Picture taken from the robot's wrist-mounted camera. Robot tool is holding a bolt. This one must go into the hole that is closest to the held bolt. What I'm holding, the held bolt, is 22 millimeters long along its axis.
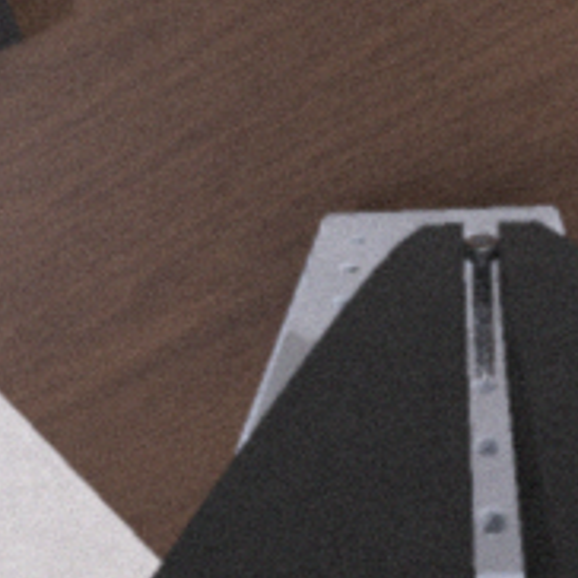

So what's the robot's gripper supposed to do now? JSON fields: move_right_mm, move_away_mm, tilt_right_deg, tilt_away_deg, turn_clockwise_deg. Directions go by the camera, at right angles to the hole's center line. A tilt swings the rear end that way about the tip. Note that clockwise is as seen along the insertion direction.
{"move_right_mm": 0.1, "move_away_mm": 0.2, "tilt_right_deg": 0, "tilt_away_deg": 0, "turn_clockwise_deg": 0}
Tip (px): (485, 377)
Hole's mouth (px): (487, 445)
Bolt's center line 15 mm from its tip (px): (482, 285)
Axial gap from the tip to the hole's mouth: 12.5 mm
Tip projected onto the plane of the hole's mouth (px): (487, 445)
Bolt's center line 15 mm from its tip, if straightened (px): (482, 285)
